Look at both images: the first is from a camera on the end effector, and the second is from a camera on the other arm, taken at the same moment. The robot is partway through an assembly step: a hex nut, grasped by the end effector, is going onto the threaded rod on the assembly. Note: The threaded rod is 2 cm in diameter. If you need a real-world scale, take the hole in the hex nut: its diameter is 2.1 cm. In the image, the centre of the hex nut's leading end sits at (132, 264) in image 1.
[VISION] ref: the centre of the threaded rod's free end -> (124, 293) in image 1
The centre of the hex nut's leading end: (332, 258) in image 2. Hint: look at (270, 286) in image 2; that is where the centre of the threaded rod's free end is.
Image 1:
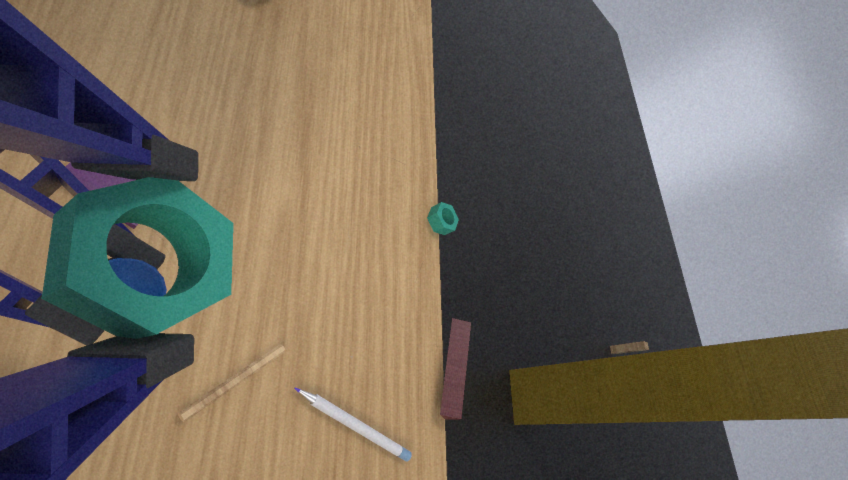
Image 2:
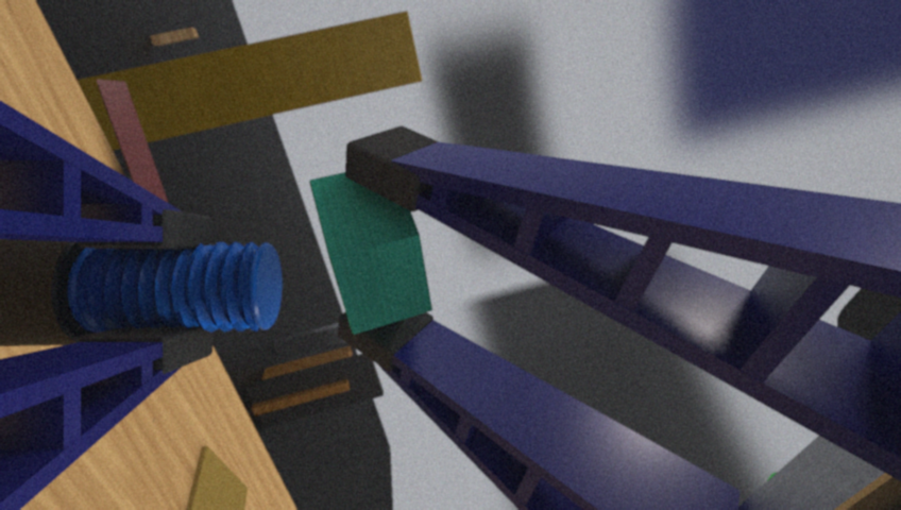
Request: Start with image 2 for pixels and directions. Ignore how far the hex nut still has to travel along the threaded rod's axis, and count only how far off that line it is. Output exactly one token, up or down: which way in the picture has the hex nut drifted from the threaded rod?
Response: up

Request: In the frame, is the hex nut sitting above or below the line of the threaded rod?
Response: Above

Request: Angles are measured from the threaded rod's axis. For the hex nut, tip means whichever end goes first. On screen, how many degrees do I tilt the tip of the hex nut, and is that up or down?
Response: 16°, up

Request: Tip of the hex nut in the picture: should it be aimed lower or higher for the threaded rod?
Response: higher

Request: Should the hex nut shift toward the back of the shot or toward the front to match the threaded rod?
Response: Toward the back

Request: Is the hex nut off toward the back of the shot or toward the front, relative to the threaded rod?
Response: Toward the front

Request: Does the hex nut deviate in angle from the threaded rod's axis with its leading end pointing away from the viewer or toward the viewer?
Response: toward

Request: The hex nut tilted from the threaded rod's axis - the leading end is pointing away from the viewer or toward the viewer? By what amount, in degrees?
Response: 7 degrees toward
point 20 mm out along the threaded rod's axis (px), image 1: (129, 293)
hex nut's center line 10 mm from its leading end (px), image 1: (149, 255)
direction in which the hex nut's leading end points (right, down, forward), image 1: [-0.79, 0.22, 0.57]
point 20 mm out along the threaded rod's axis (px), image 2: (360, 285)
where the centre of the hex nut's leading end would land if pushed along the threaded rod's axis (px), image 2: (265, 258)
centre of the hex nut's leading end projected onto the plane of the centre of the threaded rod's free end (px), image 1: (128, 267)

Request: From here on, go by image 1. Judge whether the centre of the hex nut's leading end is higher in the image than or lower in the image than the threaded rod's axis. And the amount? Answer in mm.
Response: 7.2 mm higher

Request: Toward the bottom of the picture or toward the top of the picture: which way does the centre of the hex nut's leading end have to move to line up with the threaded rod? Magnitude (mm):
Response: 7.2 mm down
